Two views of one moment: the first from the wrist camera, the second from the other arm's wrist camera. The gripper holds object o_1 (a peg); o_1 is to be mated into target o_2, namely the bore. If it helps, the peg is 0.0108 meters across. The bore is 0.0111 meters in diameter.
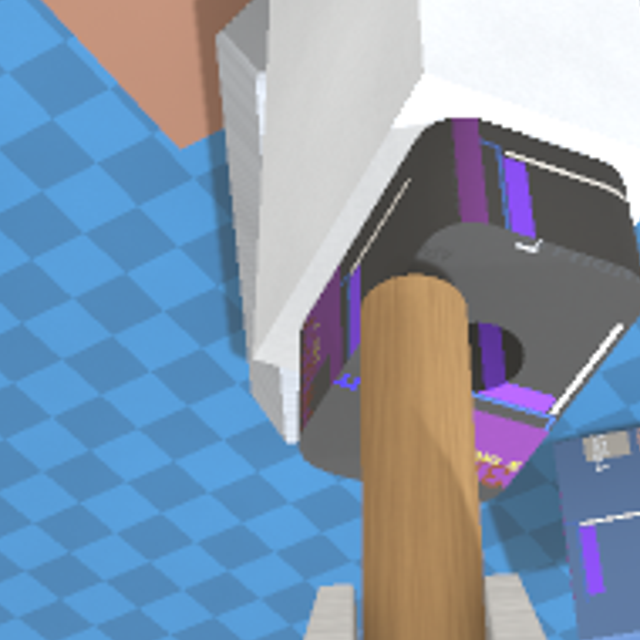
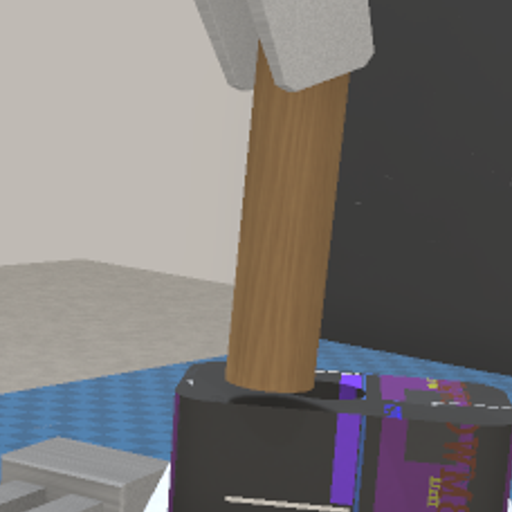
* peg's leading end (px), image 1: (413,311)
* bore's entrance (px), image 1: (473,358)
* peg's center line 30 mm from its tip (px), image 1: (422,567)
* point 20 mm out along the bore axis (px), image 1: (487,513)
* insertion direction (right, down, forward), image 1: [-0.02, -0.60, 0.80]
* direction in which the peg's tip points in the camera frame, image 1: [-0.01, -0.62, 0.78]
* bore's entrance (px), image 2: (323,390)
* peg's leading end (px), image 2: (269,382)
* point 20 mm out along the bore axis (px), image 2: (336,235)
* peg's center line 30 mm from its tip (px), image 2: (295,133)
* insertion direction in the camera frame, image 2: [-0.05, 0.97, 0.22]
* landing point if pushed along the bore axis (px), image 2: (267,402)
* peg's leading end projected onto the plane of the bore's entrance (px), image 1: (412,292)
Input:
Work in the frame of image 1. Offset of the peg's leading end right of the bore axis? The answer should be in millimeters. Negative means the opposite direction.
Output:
-5.8
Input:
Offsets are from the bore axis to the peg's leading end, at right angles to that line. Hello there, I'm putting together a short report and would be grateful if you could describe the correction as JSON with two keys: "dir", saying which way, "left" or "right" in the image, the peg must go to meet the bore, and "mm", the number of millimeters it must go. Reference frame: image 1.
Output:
{"dir": "right", "mm": 5.8}
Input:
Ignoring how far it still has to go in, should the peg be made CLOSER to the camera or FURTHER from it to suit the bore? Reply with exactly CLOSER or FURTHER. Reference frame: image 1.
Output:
FURTHER
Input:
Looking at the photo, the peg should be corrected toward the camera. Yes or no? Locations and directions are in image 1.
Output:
No
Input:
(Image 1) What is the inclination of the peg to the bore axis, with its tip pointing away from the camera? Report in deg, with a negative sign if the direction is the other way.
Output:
-1
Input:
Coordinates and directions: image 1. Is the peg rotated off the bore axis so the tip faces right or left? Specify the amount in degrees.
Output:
right, 1°
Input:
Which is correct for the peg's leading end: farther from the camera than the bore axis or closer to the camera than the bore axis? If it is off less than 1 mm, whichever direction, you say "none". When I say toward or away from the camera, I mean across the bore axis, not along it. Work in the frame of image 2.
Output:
closer
